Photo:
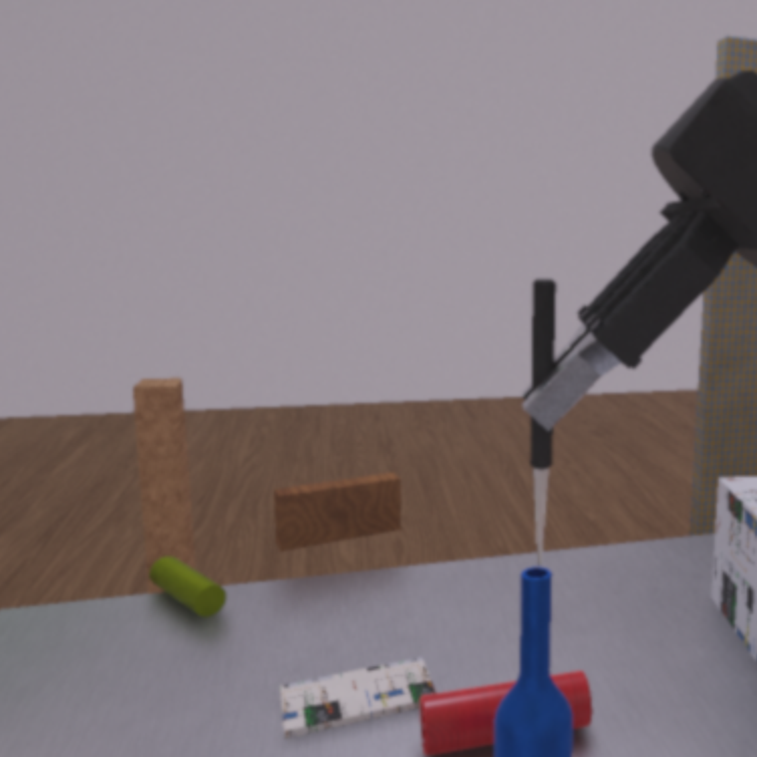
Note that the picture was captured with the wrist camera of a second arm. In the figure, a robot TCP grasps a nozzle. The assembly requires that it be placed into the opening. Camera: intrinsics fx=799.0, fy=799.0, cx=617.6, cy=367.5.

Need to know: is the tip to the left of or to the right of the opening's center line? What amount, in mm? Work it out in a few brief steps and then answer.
Tip at [539, 565], opening at [536, 573]
Gap along the axis ≈ 3.4 mm
Pushed straight in, it lands at [539, 573]
Its miss has a component of 2.8 px to the right
Scale that way ≈ 2.76 px/mm
Offset = 2.8 / 2.76 = 1.0 mm
Final answer: Right, 1.0 mm

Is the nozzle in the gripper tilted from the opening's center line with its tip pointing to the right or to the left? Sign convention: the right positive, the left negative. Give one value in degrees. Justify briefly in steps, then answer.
Tip at [539, 565]
50 mm back along its center line: [541, 434]
If it were straight, that would be at [541, 431]
The difference has a component of 0.2 px to the left
At about 2.87 px/mm, that's 0.2 / 2.87 = 0.1 mm
Its top leans asin(0.1 / 50) = 0° that way
Final answer: 0

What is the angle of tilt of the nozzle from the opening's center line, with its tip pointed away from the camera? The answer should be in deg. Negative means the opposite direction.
3
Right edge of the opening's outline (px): [547, 572]
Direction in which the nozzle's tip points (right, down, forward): [-0.04, 0.97, 0.25]
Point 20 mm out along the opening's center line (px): [537, 521]
